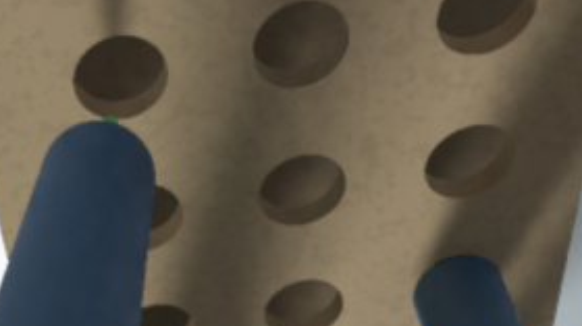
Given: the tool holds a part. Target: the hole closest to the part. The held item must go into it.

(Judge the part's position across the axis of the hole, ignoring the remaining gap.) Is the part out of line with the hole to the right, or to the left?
left

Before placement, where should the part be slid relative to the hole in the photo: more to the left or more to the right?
It should be slid more to the right.

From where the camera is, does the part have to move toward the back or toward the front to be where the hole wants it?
front

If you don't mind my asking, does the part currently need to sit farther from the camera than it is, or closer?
closer

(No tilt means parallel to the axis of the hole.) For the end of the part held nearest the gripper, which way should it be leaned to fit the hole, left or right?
right

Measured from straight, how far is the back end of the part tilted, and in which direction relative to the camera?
20°, toward the camera
